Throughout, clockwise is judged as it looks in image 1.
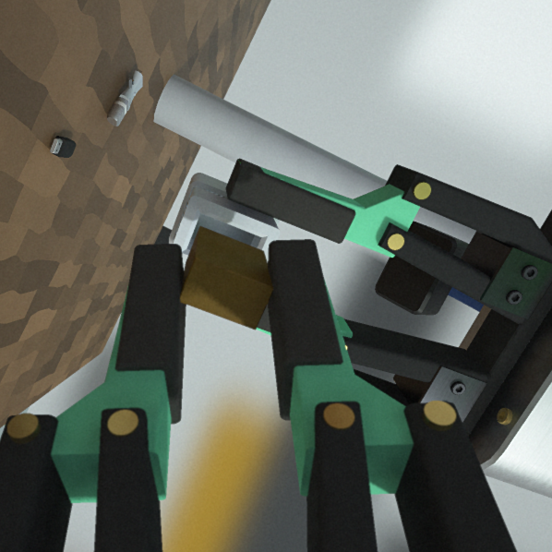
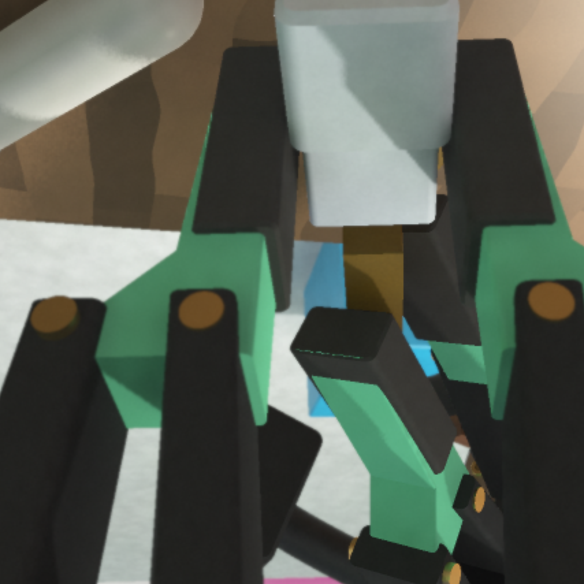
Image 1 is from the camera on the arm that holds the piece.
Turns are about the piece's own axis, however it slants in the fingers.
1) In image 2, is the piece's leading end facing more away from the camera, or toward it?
toward
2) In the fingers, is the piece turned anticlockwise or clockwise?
clockwise
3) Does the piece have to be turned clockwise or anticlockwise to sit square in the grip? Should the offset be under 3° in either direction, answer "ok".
anticlockwise
